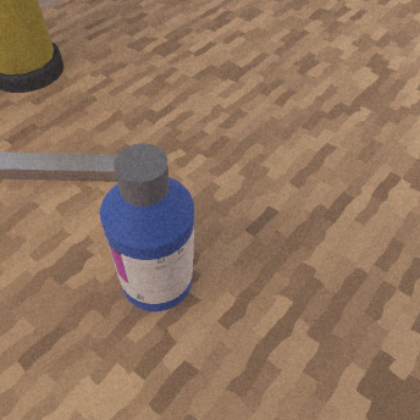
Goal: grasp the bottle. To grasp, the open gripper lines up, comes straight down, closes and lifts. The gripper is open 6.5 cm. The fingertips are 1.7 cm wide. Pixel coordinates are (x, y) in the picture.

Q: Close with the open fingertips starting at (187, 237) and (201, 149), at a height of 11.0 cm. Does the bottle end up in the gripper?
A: No.
